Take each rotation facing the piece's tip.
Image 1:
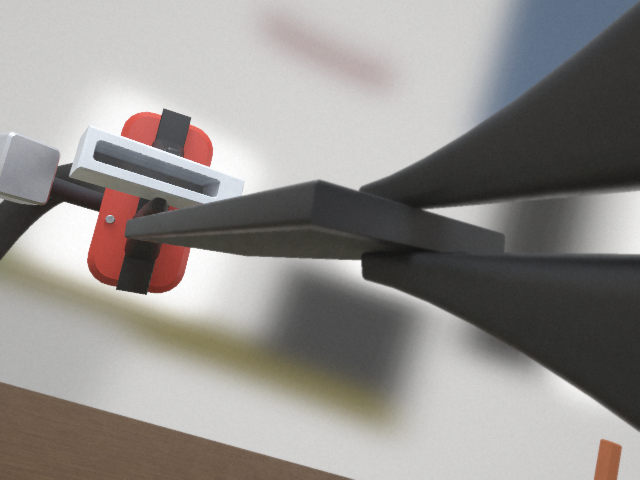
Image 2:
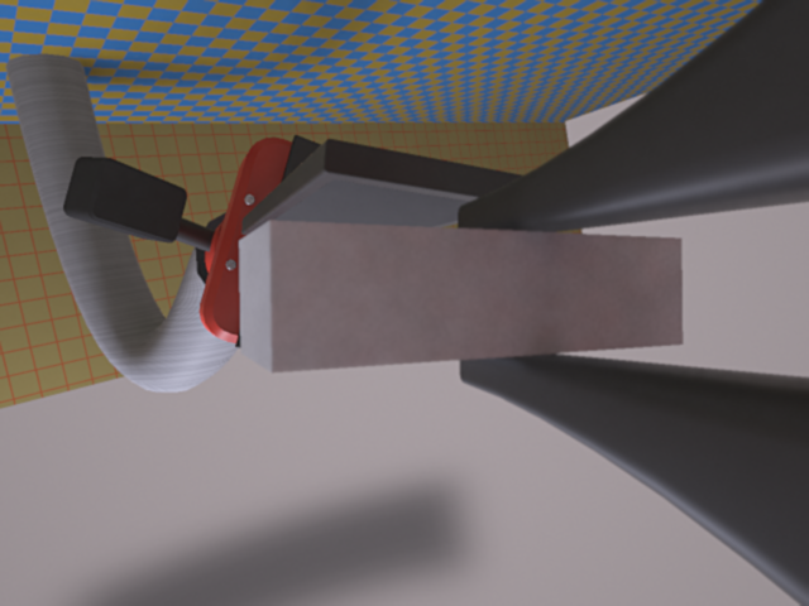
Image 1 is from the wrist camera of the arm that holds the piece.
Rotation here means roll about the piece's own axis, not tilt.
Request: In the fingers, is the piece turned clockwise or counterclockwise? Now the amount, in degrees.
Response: counterclockwise, 11 deg
